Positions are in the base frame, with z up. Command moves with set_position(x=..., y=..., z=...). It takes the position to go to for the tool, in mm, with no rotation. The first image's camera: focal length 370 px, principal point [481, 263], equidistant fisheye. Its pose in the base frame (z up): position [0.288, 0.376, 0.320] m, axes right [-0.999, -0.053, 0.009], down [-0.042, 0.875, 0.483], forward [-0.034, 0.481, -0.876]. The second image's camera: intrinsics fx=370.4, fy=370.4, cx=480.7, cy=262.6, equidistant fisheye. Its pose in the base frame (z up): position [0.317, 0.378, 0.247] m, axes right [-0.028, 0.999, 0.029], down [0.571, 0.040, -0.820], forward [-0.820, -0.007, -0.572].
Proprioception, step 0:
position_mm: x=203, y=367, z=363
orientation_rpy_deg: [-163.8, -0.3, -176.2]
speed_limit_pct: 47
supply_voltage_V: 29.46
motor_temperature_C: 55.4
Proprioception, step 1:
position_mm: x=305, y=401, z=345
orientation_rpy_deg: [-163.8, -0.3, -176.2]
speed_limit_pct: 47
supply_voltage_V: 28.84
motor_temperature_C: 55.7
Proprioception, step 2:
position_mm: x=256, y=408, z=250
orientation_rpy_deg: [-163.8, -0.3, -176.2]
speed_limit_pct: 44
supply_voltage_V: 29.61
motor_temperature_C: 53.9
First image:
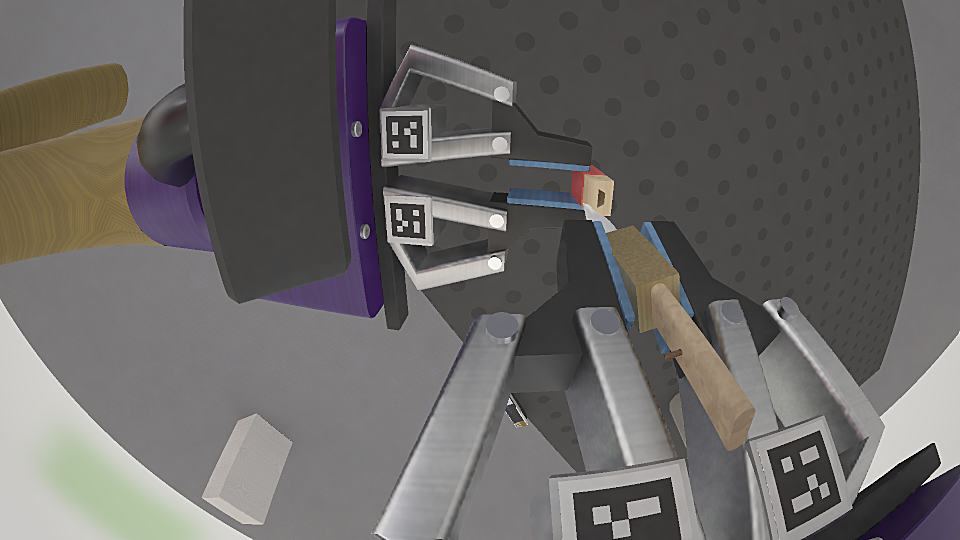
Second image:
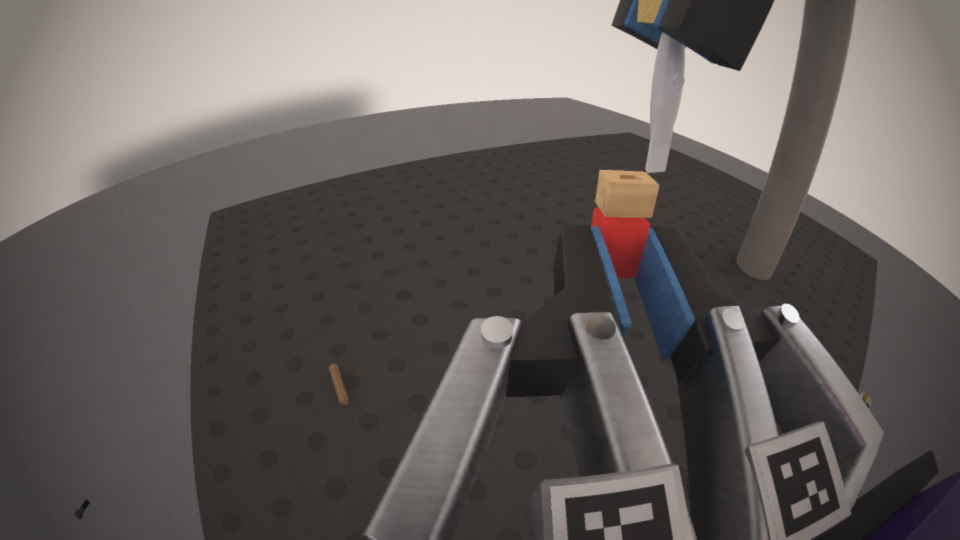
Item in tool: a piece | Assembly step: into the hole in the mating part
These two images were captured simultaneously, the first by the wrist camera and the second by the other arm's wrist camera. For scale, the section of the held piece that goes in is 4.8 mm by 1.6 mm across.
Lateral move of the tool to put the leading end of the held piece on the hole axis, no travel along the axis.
set_position(x=251, y=405, z=250)
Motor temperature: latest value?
53.9 C
